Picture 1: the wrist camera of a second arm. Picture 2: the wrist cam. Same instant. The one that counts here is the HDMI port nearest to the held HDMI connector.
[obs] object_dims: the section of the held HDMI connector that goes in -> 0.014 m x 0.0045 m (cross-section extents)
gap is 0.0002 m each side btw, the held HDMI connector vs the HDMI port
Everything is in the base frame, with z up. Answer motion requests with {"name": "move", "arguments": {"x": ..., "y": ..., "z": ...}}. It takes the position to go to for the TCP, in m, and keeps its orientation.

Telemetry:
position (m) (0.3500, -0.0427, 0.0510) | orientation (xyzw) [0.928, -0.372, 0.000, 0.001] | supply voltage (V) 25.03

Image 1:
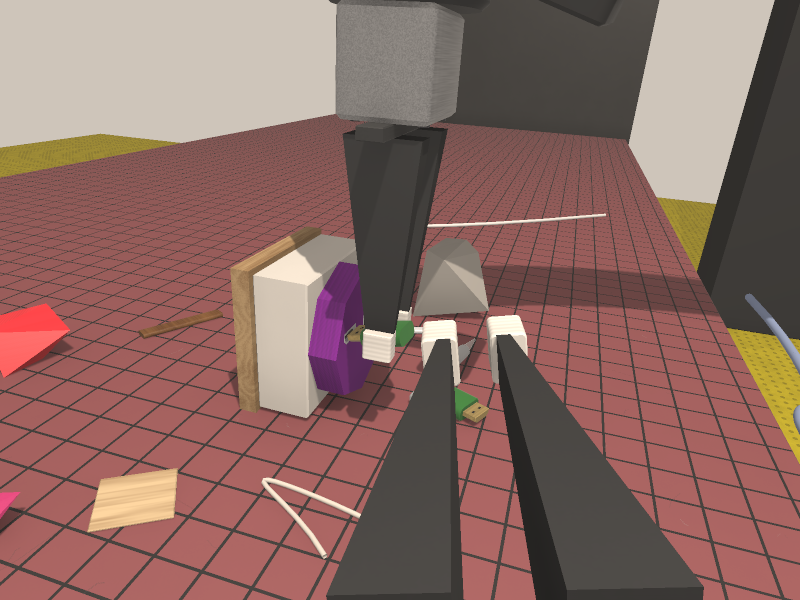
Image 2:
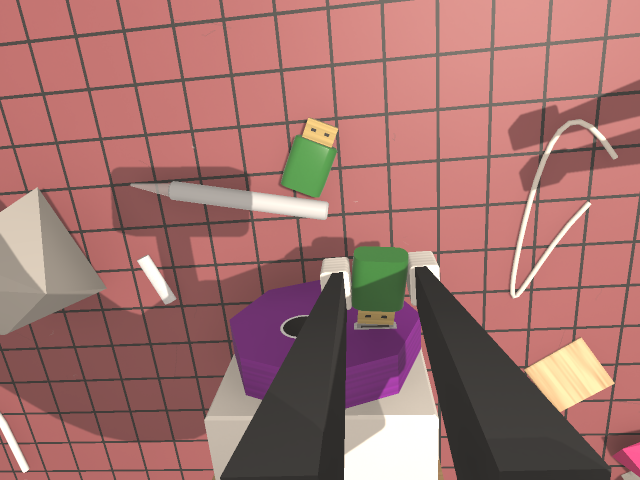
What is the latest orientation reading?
[0.928, -0.372, 0.000, 0.001]
